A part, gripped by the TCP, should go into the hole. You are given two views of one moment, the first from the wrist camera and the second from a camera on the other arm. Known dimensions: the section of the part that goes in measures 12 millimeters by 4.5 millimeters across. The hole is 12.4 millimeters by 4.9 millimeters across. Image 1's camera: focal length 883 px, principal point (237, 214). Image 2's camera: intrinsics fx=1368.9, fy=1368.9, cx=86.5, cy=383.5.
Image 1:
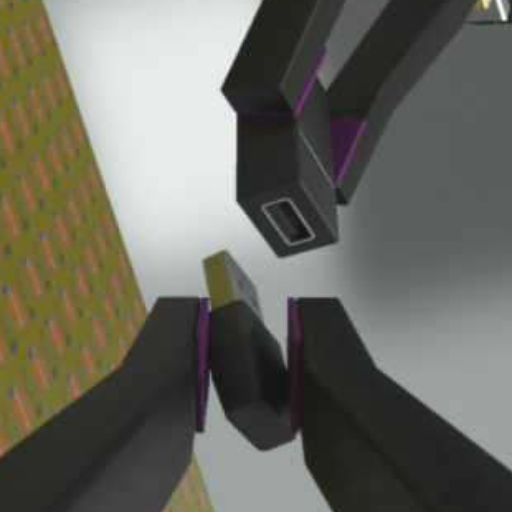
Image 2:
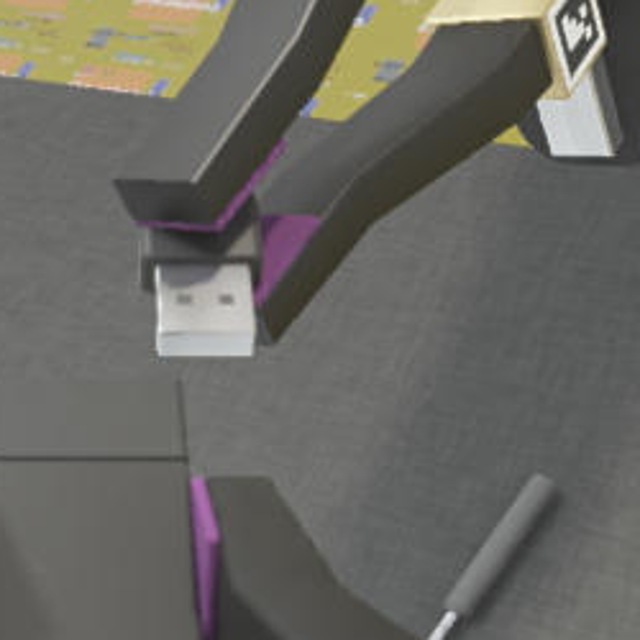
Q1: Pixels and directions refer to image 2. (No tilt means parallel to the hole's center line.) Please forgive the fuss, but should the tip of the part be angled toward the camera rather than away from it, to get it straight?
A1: Yes

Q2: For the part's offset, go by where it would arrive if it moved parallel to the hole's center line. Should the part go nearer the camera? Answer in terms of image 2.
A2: Yes

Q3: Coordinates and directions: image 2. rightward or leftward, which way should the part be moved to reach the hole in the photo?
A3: leftward

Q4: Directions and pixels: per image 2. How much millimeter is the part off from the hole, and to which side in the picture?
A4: 14.6 mm to the right
